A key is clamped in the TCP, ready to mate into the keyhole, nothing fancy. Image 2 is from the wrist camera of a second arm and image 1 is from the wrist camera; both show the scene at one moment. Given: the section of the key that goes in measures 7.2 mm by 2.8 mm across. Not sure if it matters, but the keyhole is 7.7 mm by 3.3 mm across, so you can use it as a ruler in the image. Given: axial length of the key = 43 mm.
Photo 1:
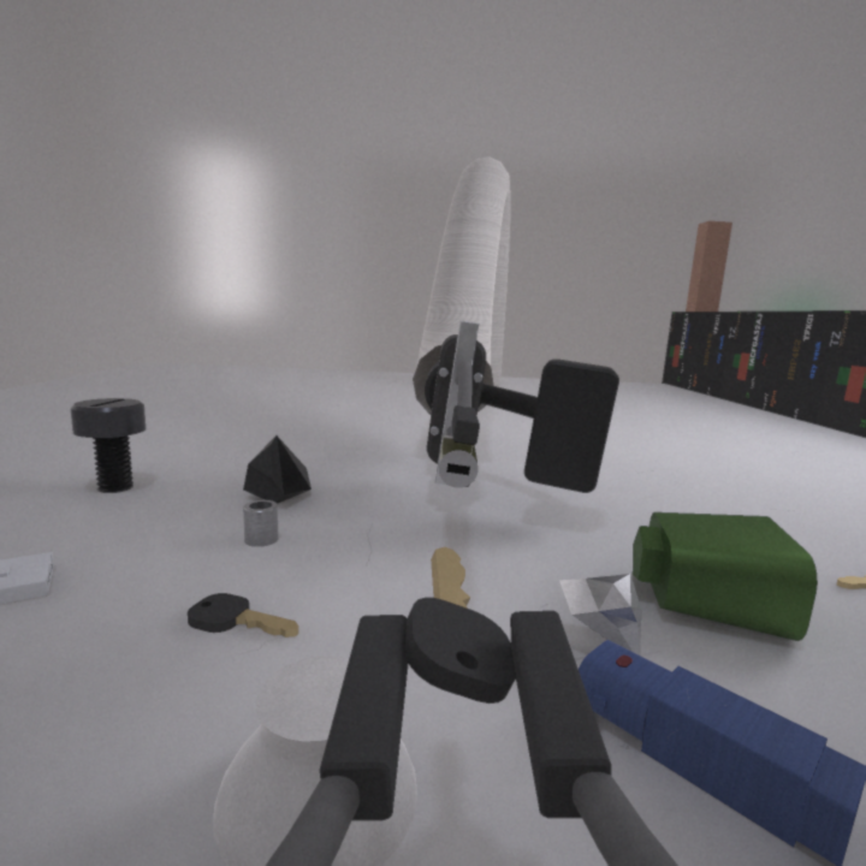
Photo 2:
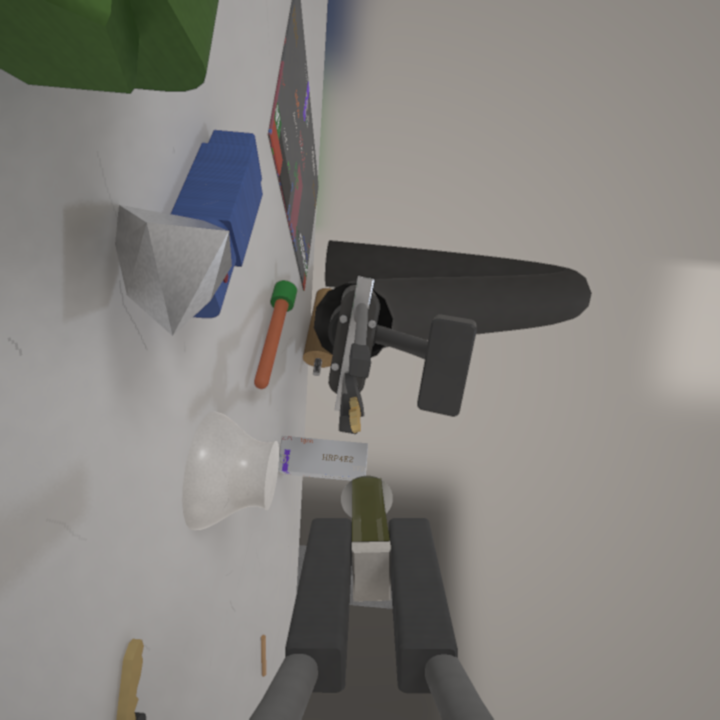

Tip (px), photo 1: (446, 553)
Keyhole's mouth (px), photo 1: (458, 469)
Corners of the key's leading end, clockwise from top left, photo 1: (444, 546), (453, 549), (448, 559), (440, 556)
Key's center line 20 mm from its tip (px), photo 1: (453, 602)
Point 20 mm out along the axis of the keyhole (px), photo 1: (459, 490)
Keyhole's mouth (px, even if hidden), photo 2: (366, 499)
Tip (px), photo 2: (355, 427)
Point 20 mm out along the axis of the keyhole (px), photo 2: (364, 462)
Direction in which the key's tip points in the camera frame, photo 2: [0.02, 0.30, -0.95]
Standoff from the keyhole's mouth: 55.3 mm
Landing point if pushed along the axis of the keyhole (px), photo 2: (357, 511)
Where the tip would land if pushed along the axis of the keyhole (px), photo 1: (446, 474)
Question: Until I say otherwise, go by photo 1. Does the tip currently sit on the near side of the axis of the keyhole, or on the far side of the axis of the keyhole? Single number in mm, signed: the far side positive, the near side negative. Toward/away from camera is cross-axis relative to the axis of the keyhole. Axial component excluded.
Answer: 1.8
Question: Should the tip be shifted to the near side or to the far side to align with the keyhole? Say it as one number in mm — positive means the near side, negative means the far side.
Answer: 1.8
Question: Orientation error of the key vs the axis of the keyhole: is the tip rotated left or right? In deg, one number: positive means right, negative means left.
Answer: -4
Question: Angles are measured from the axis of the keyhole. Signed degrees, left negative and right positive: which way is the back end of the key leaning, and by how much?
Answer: +4°
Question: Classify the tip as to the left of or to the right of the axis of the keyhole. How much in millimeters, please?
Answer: 3.9 mm left
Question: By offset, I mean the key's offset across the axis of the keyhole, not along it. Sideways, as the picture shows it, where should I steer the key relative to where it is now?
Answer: Further right
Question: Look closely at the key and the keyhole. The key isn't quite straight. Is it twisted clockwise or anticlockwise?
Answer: clockwise
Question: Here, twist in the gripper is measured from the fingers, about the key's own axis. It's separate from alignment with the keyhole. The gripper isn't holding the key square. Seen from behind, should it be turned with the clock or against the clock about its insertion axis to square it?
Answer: It should be turned against the clock.
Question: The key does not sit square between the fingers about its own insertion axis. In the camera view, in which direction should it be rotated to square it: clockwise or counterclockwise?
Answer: Counterclockwise
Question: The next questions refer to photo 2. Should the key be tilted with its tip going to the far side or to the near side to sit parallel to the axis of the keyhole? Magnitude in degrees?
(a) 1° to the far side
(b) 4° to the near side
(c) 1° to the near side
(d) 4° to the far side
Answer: b
